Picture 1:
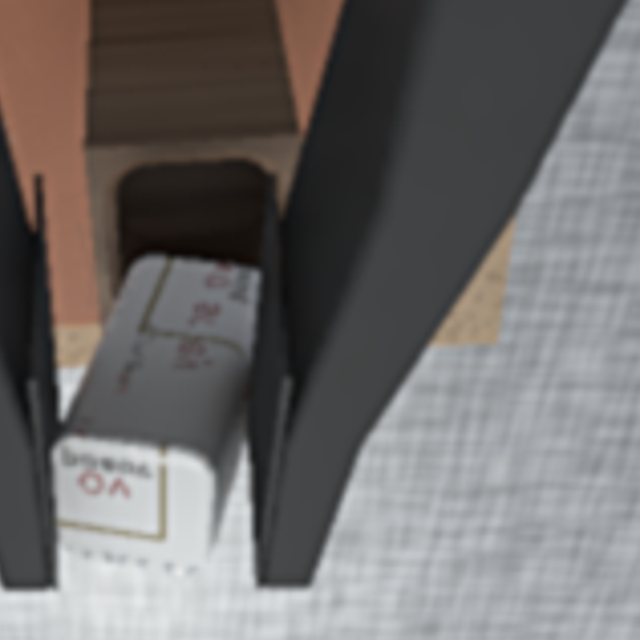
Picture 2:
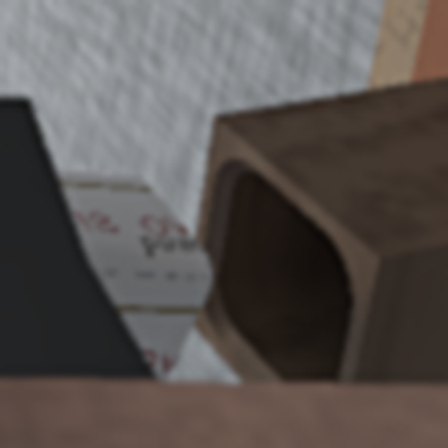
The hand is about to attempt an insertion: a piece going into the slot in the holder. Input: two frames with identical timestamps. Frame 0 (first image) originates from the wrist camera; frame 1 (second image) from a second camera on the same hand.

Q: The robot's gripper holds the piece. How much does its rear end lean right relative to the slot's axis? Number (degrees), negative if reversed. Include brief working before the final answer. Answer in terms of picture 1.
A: Leading end at [200, 324]
30 mm back along its center line: [141, 480]
If it were straight, that would be at [211, 482]
The difference has a component of 69.5 px left
At about 9.48 px/mm, that's 69.5 / 9.48 = 7.3 mm
Its rear end leans asin(7.3 / 30) = 14° that way, so its leading end points right
So: -14

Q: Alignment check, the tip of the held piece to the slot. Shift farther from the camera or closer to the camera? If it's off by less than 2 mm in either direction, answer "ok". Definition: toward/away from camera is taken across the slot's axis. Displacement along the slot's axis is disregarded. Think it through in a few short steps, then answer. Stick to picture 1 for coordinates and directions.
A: Picture 1: leading end at [200, 324], slot at [195, 241]
Picture 2: leading end at [143, 282], slot at [269, 290]
Let g be the gap along the axis, d the offset away from picture 1's camera, and s the offset to the right in picture 1
s ≈ -0.2 mm
In picture 1 it looks 9.6 mm out along the axis: 0.49 g + 0.87 d = 9.6
In picture 2 it looks 11.4 mm out along the axis: 0.85 g + 0.4 d + 0.35 s = 11.4
Solving: g = 11.3 mm, d = 4.7 mm
So: closer

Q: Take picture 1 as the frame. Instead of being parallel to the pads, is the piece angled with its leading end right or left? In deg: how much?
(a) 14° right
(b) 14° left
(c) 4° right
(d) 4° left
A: a
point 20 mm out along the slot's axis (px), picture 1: [202, 331]
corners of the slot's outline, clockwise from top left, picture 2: [226, 155], [350, 266], [316, 435], [201, 310]
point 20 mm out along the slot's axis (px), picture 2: [88, 327]
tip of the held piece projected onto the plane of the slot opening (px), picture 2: [242, 262]
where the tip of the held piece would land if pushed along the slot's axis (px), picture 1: [196, 274]

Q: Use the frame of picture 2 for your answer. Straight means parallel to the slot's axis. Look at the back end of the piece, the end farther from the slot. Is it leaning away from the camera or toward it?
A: Toward it
